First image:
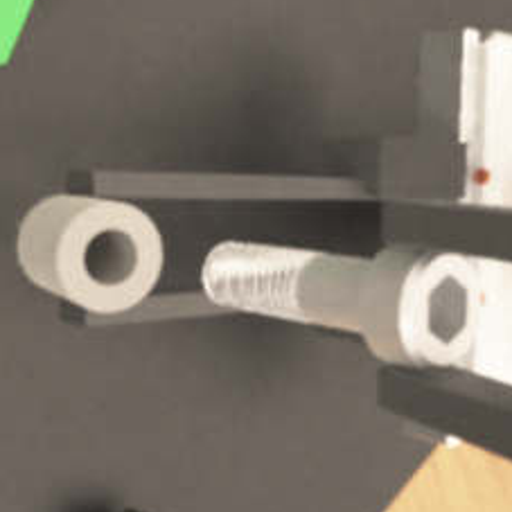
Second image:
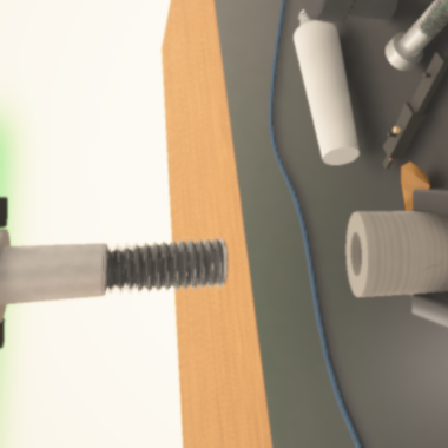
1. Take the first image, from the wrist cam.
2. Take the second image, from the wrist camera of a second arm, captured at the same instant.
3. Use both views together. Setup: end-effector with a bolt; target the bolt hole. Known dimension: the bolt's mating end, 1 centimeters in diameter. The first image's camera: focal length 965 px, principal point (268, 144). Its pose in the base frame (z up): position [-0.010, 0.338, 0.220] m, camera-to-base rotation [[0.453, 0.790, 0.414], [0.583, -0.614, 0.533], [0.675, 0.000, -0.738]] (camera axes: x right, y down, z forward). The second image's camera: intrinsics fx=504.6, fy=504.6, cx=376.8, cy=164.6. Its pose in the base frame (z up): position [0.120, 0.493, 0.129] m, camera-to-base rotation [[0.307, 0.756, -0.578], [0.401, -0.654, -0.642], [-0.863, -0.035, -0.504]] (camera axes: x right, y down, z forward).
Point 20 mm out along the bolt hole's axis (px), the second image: (269, 257)
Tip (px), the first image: (226, 273)
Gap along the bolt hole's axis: 29.9 mm
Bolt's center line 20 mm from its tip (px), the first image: (314, 287)
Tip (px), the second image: (223, 262)
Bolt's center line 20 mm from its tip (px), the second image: (111, 268)
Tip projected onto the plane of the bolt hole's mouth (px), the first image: (152, 252)
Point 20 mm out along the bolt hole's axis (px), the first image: (154, 271)
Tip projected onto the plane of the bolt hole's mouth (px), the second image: (365, 256)
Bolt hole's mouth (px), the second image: (356, 254)
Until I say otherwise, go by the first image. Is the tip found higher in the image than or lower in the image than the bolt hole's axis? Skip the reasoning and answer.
Higher
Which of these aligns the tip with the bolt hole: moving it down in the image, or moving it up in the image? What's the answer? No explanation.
Down
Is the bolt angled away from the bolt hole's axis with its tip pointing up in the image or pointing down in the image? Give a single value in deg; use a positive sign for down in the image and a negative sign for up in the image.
4.1
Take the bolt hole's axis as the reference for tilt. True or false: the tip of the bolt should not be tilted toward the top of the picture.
False
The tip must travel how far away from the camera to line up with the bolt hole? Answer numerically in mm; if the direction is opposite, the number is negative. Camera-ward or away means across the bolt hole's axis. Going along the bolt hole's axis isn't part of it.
-7.5
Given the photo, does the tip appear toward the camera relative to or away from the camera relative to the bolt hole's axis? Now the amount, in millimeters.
7.5 mm away
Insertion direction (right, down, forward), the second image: [0.96, 0.01, 0.30]
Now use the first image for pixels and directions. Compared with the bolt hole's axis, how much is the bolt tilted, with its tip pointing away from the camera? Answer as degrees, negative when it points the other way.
-10.8
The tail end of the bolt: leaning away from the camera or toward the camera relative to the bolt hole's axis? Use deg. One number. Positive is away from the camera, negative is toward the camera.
10.8
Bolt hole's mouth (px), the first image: (111, 257)
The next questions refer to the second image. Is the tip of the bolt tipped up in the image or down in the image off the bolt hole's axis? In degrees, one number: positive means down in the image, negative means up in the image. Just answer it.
-0.9
